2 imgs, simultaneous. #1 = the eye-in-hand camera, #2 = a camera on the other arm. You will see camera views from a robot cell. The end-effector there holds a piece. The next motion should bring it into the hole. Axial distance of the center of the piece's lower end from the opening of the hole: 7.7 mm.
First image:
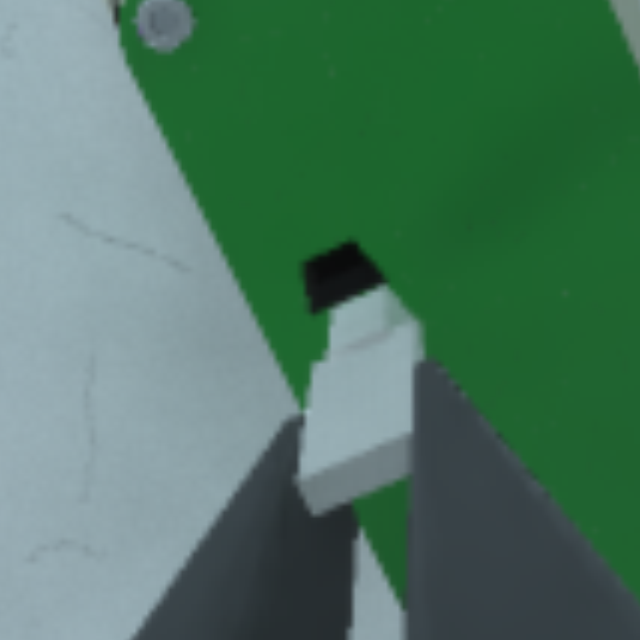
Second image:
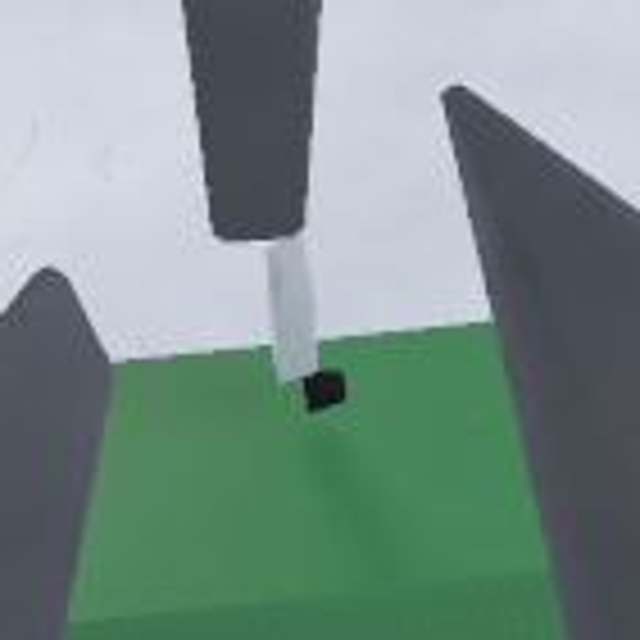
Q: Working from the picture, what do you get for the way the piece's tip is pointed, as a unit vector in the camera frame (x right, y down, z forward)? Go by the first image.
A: [-0.02, -0.27, 0.96]

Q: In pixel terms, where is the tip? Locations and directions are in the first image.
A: [370, 319]

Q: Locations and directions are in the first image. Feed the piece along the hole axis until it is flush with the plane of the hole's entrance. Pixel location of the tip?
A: [371, 300]

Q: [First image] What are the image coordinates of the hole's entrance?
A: [338, 275]

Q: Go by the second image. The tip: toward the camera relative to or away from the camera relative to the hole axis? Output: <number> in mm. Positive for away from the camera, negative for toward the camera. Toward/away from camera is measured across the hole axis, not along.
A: -2.2

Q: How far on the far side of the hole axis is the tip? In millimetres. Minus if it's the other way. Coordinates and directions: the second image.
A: -2.2

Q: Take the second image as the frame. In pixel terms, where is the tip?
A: [295, 360]

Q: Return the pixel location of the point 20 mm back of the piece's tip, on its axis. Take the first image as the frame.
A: [367, 377]

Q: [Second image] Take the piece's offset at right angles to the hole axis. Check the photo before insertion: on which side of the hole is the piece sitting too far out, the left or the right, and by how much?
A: The left, 3.7 mm

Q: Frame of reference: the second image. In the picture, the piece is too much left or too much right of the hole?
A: Too much left

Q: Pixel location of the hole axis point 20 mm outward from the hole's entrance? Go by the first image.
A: [332, 325]

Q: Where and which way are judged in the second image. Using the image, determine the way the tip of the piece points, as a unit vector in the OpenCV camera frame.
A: [0.04, 0.79, 0.62]

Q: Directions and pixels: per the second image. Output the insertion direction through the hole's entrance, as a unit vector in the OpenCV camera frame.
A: [0.04, 0.79, 0.62]

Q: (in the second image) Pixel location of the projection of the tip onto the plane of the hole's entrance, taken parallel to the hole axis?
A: [298, 401]

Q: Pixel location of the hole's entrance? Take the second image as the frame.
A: [324, 388]

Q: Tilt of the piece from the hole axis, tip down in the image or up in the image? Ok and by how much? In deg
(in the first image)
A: 0°

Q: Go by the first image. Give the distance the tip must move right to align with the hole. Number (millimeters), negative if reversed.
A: -3.4

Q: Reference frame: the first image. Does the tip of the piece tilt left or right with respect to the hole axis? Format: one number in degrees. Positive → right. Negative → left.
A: 0
